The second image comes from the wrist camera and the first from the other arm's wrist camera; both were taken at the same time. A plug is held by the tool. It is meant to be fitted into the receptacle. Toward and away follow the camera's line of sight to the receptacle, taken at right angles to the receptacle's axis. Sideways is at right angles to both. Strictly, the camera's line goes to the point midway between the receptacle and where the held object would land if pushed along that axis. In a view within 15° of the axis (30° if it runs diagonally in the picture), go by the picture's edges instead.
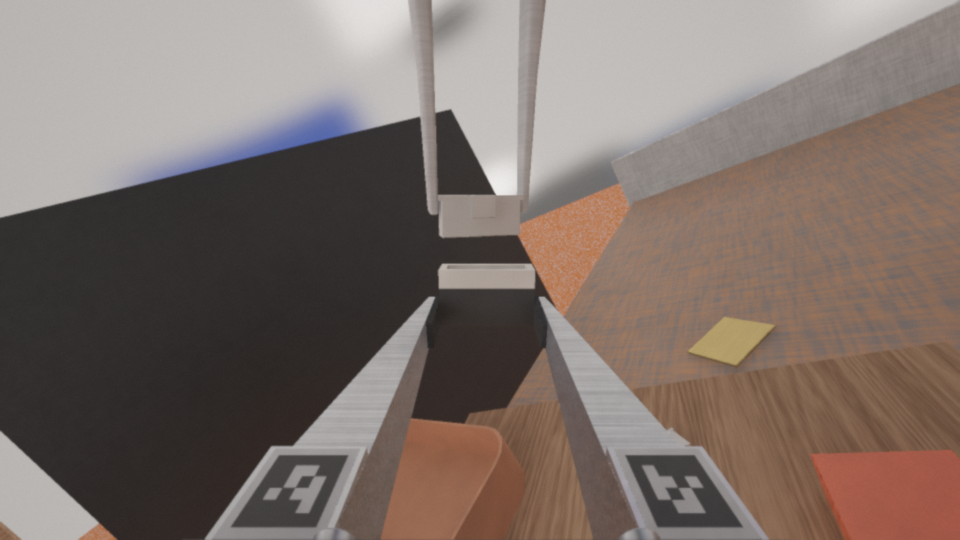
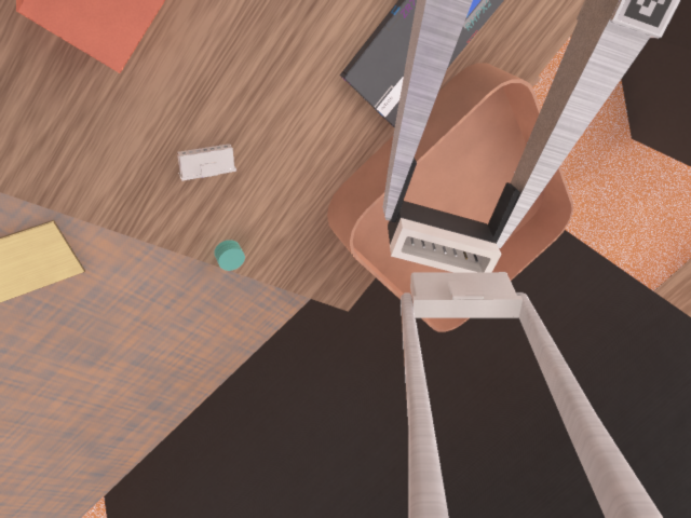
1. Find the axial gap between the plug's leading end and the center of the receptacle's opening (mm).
12.9
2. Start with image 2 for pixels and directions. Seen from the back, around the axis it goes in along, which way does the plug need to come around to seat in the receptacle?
Clockwise
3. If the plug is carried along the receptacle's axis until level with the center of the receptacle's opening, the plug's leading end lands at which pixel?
(451, 259)
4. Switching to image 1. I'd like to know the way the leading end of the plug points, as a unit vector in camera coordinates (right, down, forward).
[0.00, 0.97, 0.23]
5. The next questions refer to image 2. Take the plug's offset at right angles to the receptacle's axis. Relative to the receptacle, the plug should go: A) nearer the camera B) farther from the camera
A
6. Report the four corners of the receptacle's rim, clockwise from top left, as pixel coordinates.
(407, 235), (491, 258), (483, 273), (400, 252)
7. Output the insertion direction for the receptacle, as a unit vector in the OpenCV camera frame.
[0.01, -0.53, 0.85]
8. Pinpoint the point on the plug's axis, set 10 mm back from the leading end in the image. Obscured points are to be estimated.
(463, 297)
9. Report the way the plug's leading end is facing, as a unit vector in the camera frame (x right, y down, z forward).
[0.01, -0.53, 0.85]
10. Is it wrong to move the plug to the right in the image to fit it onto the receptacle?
Yes
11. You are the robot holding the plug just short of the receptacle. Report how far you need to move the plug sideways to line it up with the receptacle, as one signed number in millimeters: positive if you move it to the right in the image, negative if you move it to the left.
-1.4 mm
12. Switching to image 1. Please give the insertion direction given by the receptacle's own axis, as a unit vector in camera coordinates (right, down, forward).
[0.00, 0.97, 0.23]
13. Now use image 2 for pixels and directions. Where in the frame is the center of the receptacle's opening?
(446, 255)
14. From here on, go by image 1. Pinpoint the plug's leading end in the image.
(480, 235)
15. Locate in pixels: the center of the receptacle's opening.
(486, 266)
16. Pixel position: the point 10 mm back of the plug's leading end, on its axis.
(480, 210)
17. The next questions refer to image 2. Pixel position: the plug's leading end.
(457, 280)
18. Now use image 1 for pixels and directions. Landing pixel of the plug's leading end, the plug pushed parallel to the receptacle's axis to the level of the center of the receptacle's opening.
(480, 266)
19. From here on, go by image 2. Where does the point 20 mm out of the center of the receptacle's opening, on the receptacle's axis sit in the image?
(455, 287)
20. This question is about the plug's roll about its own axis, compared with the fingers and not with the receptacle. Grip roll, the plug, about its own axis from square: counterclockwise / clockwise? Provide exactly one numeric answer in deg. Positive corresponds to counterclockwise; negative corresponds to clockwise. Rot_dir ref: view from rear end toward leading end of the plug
0.0
